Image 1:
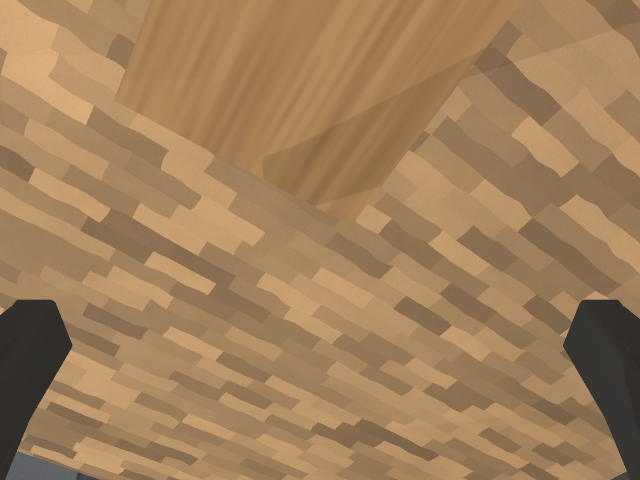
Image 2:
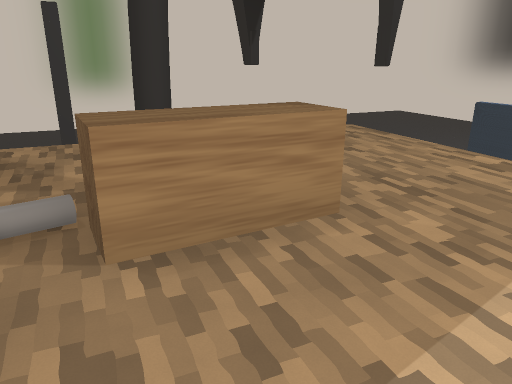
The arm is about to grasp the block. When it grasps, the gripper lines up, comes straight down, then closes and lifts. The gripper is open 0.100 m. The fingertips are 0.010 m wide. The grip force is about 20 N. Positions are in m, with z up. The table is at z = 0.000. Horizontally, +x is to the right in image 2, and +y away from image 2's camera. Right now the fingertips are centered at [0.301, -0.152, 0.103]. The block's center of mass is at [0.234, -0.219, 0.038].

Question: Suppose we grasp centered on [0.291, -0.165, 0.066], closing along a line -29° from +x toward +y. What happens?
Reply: It slips out as the fingers close.
